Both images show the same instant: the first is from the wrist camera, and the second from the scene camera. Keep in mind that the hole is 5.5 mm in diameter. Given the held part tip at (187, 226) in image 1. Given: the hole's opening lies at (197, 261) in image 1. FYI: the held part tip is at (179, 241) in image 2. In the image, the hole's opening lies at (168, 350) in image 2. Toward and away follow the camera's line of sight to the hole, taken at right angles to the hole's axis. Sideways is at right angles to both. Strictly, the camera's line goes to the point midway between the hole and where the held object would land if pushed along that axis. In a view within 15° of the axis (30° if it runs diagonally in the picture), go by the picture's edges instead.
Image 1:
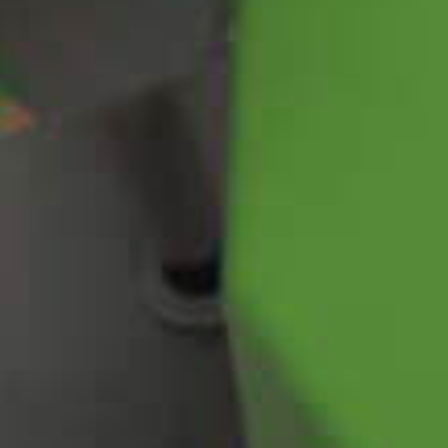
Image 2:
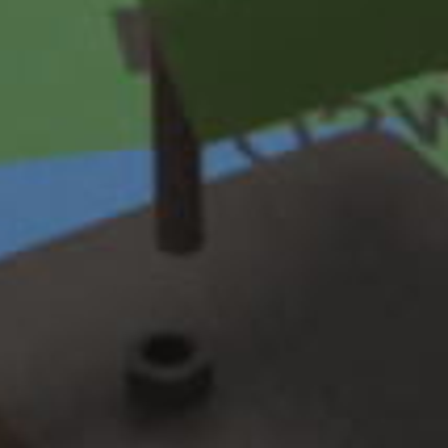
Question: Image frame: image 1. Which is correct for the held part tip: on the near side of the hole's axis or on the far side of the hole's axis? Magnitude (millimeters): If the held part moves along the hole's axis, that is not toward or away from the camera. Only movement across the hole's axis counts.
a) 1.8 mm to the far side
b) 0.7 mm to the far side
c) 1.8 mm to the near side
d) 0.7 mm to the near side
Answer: c
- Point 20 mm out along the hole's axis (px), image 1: (159, 167)
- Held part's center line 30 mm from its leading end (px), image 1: (113, 40)
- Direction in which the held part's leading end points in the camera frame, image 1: [0.06, 0.47, 0.88]
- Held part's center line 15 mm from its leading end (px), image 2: (176, 119)
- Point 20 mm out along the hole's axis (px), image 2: (163, 191)
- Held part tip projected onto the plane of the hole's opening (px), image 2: (182, 343)
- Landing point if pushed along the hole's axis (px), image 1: (209, 282)
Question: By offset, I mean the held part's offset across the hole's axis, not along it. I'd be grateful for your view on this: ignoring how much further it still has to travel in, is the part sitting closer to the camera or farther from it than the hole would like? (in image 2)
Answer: farther
